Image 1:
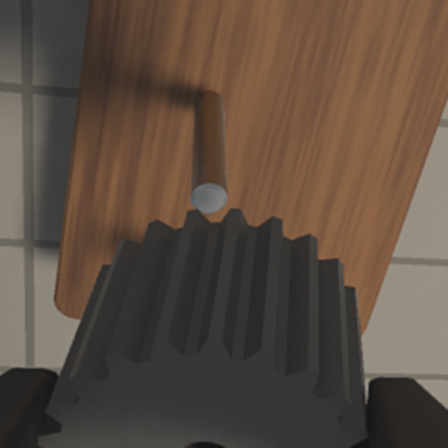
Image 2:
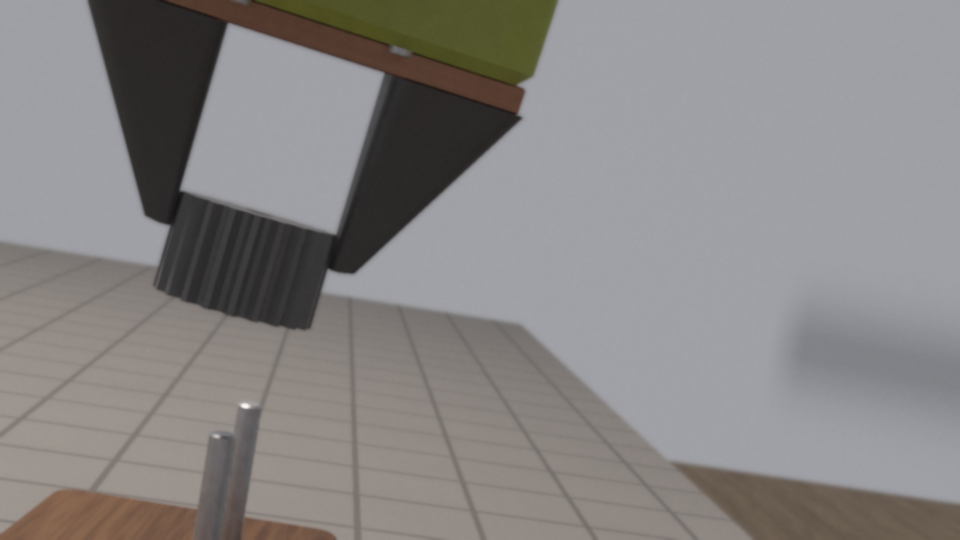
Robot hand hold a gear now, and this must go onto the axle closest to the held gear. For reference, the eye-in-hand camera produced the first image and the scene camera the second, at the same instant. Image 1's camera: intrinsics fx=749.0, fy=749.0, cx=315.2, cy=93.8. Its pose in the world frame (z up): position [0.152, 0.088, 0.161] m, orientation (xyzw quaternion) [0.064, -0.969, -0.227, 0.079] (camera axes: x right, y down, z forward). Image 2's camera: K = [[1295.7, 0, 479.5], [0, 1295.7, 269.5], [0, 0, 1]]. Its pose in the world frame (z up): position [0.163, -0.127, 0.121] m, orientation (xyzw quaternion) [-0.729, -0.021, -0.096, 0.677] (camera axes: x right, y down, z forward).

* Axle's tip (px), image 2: x=223, y=433
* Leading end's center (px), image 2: x=232, y=307
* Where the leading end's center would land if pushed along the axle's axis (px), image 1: x=223, y=195
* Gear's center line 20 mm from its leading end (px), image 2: x=258, y=219
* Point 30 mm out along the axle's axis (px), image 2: x=244, y=299
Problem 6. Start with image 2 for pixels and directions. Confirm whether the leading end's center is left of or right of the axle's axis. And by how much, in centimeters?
Left, 0.23 cm
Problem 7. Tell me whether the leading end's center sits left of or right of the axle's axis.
Left
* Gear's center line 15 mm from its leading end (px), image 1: x=212, y=412
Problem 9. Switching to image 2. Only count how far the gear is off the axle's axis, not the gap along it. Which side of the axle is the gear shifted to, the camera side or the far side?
The camera side, 1.1 mm.
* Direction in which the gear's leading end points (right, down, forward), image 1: [0.00, -0.46, 0.89]
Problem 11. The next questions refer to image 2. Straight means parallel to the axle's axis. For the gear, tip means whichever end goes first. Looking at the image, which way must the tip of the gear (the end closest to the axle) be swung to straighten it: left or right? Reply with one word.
right
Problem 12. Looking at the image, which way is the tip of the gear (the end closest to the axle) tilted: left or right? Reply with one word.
left
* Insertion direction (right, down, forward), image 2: [-0.17, 0.98, 0.07]
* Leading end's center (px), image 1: x=226, y=317
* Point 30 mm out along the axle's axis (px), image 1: x=208, y=334
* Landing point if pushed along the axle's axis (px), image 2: x=212, y=433
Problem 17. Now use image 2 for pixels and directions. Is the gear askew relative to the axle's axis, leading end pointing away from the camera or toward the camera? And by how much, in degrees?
Toward, 1°
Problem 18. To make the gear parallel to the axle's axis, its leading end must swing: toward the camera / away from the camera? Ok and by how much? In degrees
Away, 1°
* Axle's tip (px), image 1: x=208, y=200
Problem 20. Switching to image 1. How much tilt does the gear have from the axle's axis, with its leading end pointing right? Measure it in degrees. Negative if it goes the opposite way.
7
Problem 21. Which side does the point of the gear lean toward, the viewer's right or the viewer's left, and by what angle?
The viewer's right, 7°
